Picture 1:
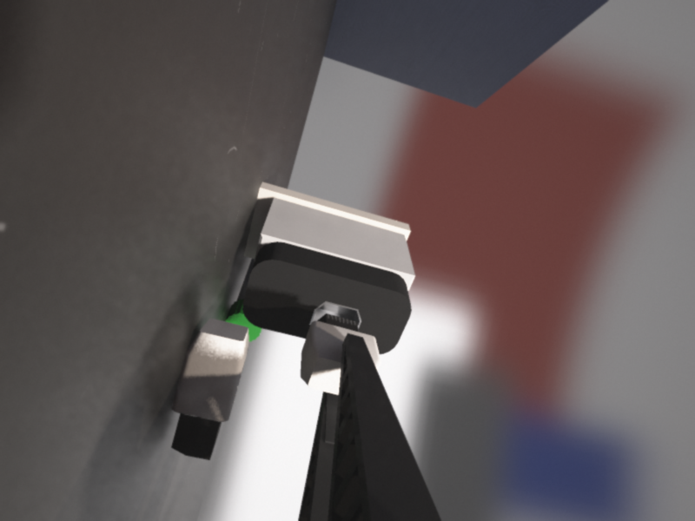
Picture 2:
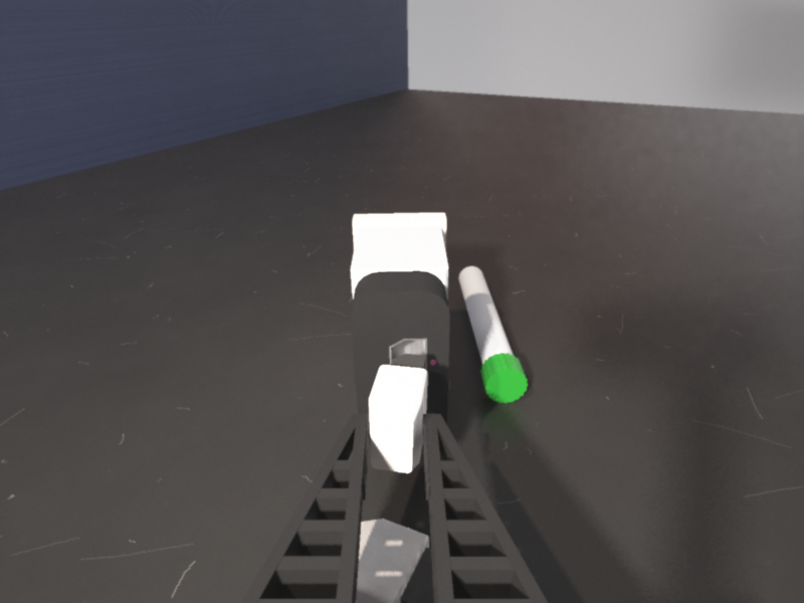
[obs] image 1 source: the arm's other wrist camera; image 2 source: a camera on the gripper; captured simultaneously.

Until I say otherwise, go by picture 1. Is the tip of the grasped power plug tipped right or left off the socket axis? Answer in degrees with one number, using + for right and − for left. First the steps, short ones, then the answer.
Tip at (336, 329)
20 mm back along its center line: (339, 356)
If it were straight, that would be at (336, 363)
The difference has a component of 3.1 px right
At about 2.82 px/mm, that's 3.1 / 2.82 = 1.1 mm
Its rear end leans asin(1.1 / 20) = 3° that way, so its tip points left
Answer: -3
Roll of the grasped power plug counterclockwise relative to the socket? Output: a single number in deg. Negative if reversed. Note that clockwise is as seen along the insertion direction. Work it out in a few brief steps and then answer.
Across its tip, its midline runs from (315, 323) to (358, 335)
Matched to the socket, that would run from (314, 324) to (358, 334)
So it's rolled about 2° clockwise
Answer: -2
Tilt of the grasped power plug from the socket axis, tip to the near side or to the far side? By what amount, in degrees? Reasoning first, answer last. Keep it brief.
Tip at (336, 329)
20 mm back along its center line: (339, 356)
If it were straight, that would be at (336, 363)
The difference has a component of 6.6 px to the near side
At about 2.19 px/mm, that's 6.6 / 2.19 = 3.0 mm
Its rear end leans asin(3.0 / 20) = 9° that way, so its tip points to the far side
Answer: 9° to the far side
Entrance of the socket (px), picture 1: (337, 318)
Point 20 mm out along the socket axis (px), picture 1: (336, 349)
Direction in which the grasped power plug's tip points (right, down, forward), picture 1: [-0.07, -0.35, 0.93]
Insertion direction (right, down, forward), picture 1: [-0.01, -0.48, 0.88]
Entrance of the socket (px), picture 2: (408, 362)
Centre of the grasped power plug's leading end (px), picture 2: (408, 375)
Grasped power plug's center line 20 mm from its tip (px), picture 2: (399, 413)
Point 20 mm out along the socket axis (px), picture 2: (409, 398)
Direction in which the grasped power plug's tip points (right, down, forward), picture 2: [0.15, -0.47, 0.87]
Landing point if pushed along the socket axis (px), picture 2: (408, 362)
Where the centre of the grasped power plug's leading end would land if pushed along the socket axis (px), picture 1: (337, 318)
